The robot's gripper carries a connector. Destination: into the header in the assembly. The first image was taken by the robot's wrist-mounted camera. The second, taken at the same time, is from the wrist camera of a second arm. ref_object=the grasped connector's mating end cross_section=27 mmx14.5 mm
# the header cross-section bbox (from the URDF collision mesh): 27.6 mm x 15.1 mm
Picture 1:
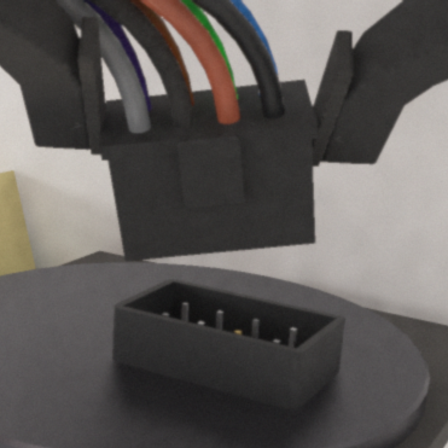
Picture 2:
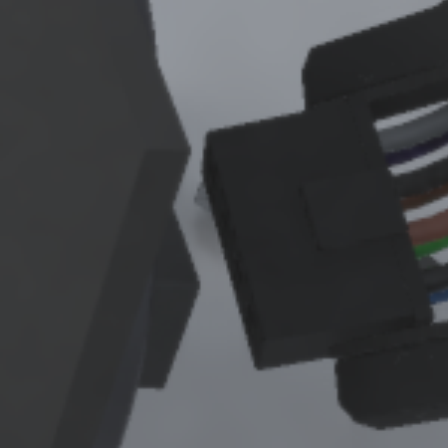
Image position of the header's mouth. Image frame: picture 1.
[229, 311]
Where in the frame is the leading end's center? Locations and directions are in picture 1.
[218, 227]
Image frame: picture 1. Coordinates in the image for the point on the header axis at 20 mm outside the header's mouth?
[239, 177]
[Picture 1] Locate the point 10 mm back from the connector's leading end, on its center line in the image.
[211, 166]
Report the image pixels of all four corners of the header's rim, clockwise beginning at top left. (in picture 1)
[122, 305], [173, 281], [337, 317], [296, 348]
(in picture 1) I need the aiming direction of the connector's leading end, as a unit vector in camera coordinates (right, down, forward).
[0.11, 0.81, 0.57]
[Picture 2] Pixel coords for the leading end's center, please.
[230, 252]
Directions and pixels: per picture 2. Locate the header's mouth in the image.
[151, 252]
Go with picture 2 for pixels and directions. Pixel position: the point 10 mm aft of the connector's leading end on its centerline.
[316, 235]
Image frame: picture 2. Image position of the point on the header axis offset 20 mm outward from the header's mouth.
[320, 259]
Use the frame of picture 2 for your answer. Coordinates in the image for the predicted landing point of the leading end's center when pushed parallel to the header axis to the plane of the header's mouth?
[136, 248]
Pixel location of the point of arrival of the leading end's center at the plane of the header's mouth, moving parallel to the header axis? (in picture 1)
[213, 300]
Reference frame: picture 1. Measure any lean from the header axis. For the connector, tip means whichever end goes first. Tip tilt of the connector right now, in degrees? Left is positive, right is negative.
-8°
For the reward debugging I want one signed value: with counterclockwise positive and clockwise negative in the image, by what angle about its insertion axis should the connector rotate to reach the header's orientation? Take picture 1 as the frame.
-29°
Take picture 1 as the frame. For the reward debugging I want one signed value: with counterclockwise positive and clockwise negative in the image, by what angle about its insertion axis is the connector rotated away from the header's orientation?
29°
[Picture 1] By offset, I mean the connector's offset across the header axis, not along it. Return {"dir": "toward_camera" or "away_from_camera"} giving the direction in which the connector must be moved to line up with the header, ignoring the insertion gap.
{"dir": "toward_camera"}
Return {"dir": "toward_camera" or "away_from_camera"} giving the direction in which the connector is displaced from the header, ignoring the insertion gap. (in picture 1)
{"dir": "away_from_camera"}
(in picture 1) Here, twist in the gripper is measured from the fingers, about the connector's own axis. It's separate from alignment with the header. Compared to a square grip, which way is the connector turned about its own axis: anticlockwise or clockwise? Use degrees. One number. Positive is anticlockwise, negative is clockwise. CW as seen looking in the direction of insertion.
1
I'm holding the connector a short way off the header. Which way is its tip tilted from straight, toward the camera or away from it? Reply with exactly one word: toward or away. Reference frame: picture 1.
away
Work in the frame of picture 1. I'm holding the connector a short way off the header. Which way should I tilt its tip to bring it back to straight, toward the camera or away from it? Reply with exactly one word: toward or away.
toward
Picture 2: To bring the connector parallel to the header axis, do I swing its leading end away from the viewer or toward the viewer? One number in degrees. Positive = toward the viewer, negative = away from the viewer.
13
